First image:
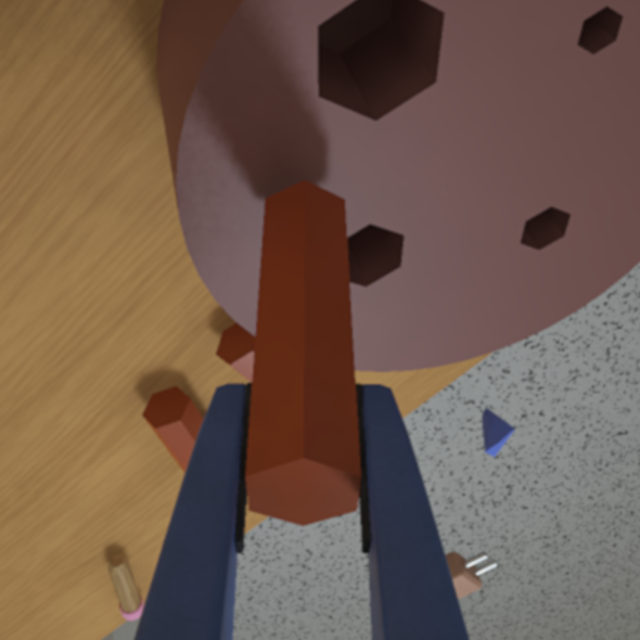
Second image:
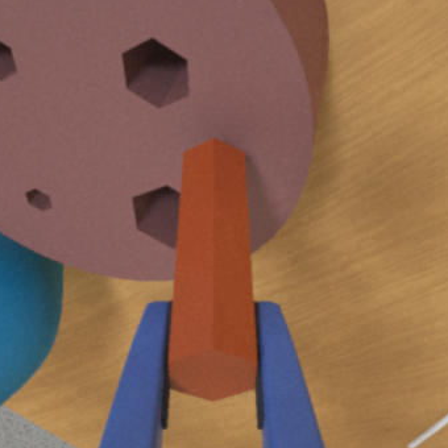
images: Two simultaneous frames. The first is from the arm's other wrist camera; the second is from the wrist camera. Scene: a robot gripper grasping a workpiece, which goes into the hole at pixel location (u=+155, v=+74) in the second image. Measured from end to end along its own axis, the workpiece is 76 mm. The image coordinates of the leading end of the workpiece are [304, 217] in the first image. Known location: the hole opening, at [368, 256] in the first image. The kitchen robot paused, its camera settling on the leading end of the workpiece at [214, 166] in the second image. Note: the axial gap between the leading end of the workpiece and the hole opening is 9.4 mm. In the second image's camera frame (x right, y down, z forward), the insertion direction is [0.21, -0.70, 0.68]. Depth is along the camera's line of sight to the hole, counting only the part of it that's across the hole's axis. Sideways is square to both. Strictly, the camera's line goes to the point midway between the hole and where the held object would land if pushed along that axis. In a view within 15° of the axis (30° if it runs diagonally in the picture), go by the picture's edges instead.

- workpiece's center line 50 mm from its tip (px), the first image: [303, 376]
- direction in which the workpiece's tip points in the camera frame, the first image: [-0.01, -0.71, 0.70]
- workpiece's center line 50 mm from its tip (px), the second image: [213, 287]
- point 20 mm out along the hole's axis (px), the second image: [134, 109]
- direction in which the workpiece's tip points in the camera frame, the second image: [-0.01, -0.71, 0.70]
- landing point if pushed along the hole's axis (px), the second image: [220, 149]
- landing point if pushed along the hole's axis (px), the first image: [296, 194]
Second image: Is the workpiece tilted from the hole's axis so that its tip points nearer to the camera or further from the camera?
further
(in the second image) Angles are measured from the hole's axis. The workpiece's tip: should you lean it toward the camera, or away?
toward
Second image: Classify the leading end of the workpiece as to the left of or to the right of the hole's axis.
right
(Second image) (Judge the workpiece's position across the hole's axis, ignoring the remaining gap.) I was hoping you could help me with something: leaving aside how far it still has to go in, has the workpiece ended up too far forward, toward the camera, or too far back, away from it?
back
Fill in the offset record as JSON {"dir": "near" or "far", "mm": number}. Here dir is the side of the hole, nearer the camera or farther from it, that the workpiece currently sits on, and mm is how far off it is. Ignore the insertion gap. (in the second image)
{"dir": "far", "mm": 14.1}
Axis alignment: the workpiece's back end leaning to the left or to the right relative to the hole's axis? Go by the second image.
right
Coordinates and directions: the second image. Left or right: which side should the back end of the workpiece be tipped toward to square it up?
Left
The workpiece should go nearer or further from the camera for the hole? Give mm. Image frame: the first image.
Further, 29.1 mm.
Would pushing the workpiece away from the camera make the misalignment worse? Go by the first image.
No
